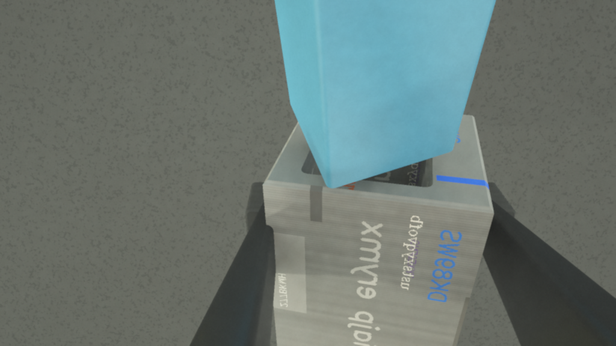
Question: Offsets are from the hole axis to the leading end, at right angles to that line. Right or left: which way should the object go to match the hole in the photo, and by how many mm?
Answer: Right, 2 mm
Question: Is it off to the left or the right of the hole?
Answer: left
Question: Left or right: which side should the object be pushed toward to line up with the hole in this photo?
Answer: right
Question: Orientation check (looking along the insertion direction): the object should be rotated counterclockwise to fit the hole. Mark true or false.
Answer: False
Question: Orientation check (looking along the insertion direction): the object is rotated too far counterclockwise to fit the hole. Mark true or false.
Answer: True
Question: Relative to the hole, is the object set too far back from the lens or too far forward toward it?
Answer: Too far forward toward the lens, 5 mm.
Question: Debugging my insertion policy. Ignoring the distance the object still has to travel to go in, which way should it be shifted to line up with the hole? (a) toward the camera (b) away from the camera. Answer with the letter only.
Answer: b
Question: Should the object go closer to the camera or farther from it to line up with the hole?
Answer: Farther
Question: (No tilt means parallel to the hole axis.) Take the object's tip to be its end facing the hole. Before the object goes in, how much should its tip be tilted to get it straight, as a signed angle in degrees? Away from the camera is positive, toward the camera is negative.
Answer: -19°
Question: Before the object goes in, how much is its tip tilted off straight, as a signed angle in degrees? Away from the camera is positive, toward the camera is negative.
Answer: +19°
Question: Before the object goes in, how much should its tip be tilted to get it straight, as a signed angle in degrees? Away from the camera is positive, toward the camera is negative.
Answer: -19°
